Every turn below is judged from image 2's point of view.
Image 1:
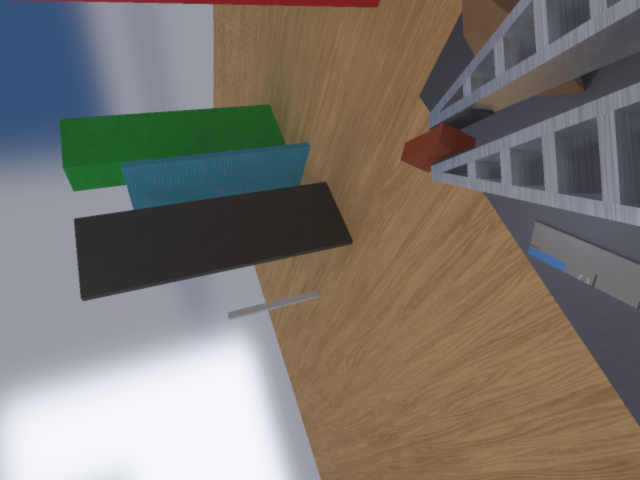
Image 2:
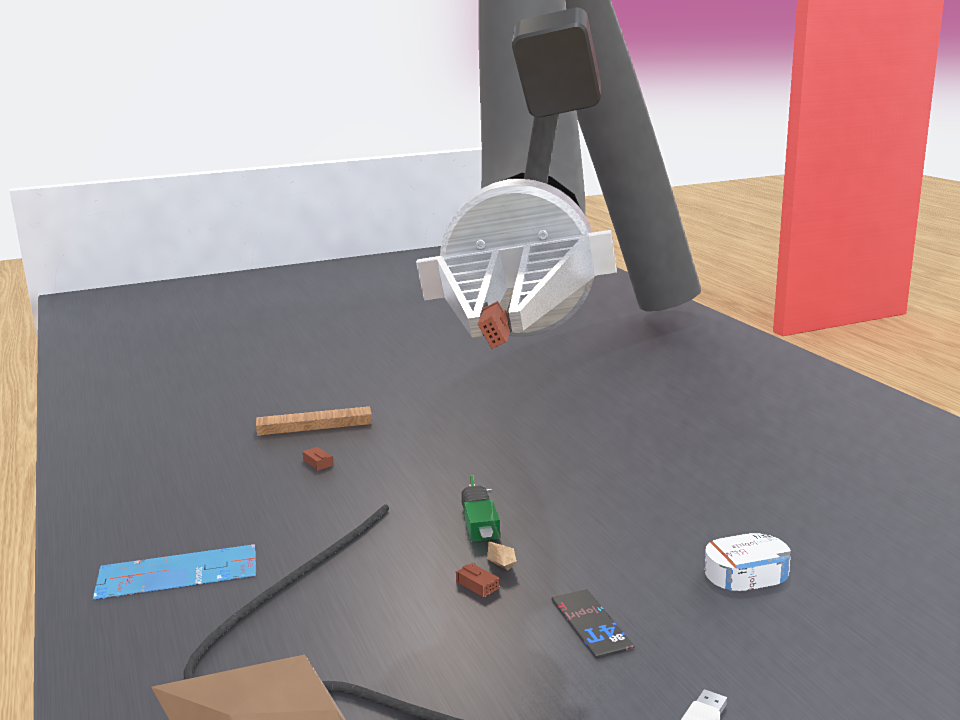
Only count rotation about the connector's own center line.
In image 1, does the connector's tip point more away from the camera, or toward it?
Away

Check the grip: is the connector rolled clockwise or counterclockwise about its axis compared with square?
Counterclockwise
